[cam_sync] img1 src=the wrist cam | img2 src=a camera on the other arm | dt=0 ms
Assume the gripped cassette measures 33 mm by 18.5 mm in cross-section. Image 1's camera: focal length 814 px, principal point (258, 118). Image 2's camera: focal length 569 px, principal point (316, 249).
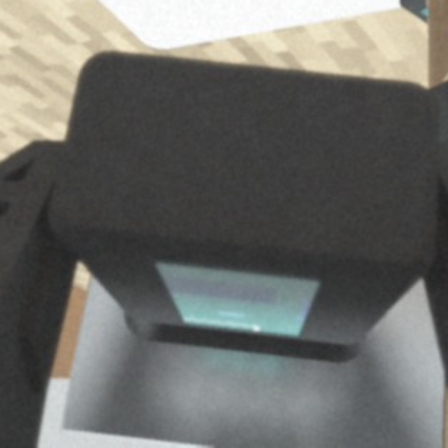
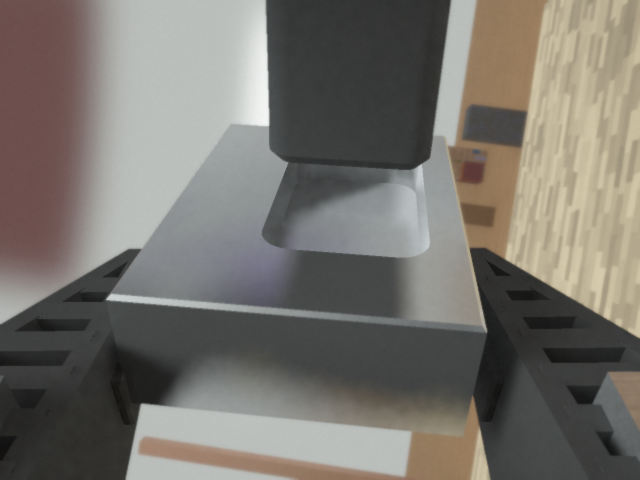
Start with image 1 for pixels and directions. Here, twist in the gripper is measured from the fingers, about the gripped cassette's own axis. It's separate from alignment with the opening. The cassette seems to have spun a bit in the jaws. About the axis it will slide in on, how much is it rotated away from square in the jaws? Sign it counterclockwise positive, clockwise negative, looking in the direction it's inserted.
-6°
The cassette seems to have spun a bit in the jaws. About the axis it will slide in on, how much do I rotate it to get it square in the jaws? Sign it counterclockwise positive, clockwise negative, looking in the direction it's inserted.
6°
